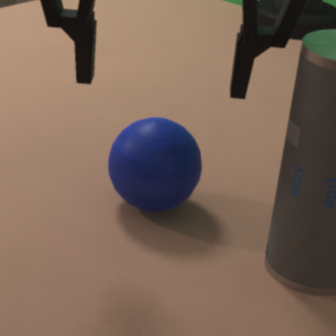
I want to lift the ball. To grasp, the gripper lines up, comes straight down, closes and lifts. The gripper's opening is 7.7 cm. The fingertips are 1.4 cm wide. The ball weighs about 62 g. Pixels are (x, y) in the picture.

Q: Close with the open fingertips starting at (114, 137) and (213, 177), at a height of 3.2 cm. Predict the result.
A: It's held firmly, and lifts cleanly.
